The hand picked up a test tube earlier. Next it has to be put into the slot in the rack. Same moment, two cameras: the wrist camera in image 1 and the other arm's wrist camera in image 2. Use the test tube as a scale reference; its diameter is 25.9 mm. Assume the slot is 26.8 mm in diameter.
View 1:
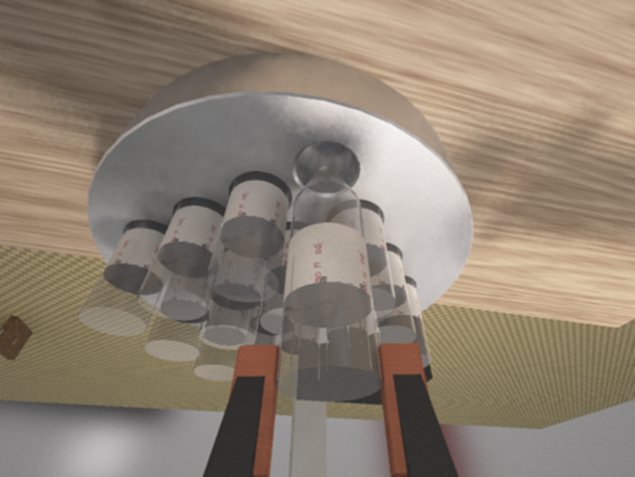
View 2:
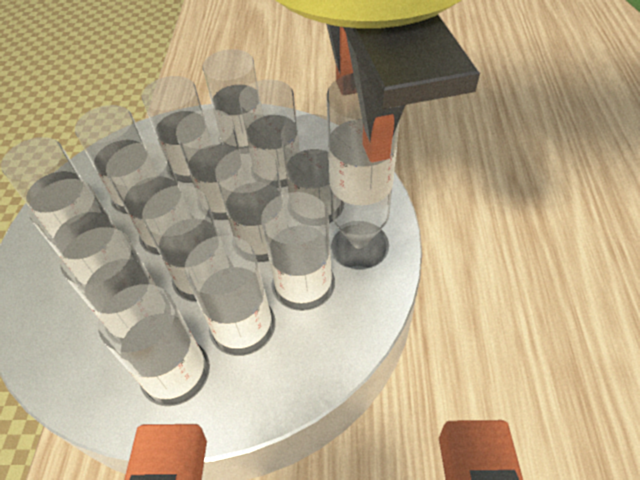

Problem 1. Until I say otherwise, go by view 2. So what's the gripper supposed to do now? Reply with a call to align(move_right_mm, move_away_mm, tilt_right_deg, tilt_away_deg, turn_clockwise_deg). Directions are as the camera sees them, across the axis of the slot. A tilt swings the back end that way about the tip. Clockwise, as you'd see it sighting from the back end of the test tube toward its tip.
align(-0.2, -0.1, 0, 0, 0)
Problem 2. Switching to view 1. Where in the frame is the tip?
(326, 172)
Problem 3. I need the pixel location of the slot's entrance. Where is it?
(326, 171)
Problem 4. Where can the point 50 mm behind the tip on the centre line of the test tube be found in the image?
(327, 266)
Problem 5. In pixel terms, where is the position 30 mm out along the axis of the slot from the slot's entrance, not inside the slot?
(327, 220)
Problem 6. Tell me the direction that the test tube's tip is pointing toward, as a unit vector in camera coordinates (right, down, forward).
[-0.01, -0.73, 0.68]
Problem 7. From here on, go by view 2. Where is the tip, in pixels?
(359, 243)
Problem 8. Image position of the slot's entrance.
(358, 244)
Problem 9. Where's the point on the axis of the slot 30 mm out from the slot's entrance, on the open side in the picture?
(360, 203)
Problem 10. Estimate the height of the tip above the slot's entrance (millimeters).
1.2 mm
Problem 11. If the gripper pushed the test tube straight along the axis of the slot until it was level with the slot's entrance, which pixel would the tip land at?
(359, 244)
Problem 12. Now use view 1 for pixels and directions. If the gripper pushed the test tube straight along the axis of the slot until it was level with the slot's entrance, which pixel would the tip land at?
(326, 170)
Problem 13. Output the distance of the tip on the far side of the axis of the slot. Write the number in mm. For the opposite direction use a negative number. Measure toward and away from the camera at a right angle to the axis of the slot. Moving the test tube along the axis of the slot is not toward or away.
-0.2
